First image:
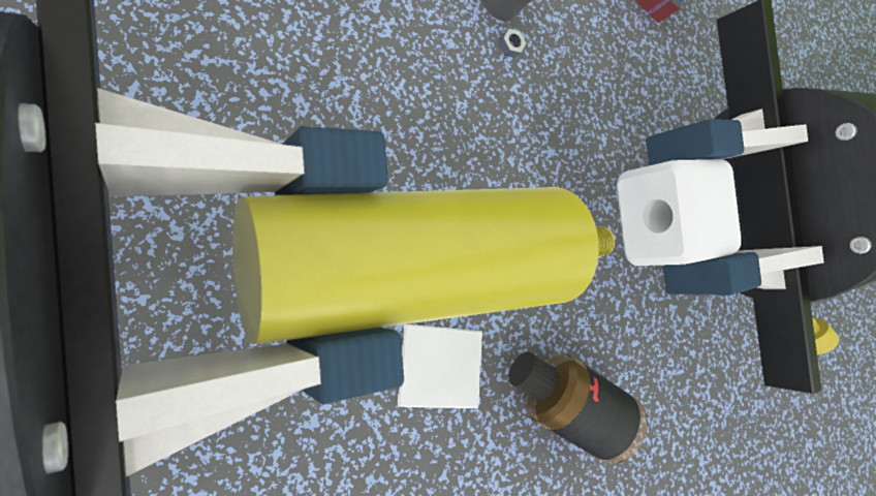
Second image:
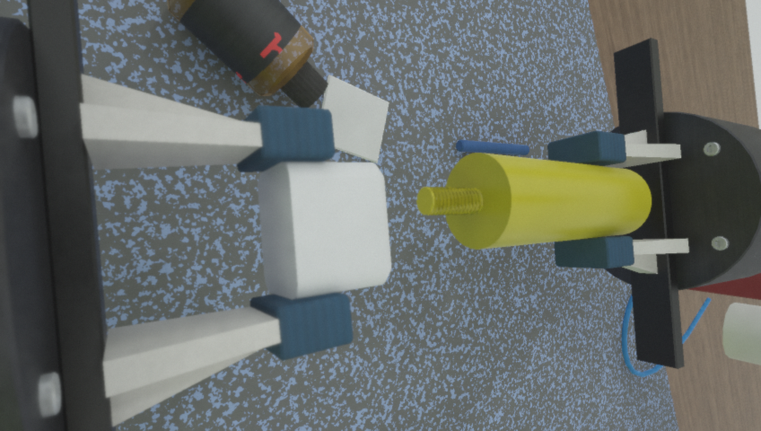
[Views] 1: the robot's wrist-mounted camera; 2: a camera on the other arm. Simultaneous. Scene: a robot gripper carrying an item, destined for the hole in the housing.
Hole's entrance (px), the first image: [657, 216]
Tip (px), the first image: [603, 241]
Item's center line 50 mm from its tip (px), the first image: [440, 254]
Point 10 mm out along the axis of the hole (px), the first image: [633, 219]
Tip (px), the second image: [424, 201]
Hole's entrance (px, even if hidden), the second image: [373, 222]
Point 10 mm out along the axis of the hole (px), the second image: [407, 219]
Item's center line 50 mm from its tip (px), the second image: [547, 201]
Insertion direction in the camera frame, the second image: [-0.86, 0.06, -0.52]
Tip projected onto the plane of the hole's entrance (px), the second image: [364, 204]
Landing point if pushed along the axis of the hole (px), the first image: [648, 234]

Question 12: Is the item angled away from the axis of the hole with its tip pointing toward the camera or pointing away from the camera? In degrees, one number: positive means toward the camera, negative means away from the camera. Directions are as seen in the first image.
-0.6

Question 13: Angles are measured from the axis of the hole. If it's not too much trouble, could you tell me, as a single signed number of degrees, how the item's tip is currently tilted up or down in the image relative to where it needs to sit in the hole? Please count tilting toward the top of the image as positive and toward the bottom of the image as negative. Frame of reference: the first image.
-2.5°

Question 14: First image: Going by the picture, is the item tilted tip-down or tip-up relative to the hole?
tip-down

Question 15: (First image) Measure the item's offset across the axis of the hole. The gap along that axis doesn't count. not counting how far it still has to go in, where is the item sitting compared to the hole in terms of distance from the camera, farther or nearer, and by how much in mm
farther, 4 mm

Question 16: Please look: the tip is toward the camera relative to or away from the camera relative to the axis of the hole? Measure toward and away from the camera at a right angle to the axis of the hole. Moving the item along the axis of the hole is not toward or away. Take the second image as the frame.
Away
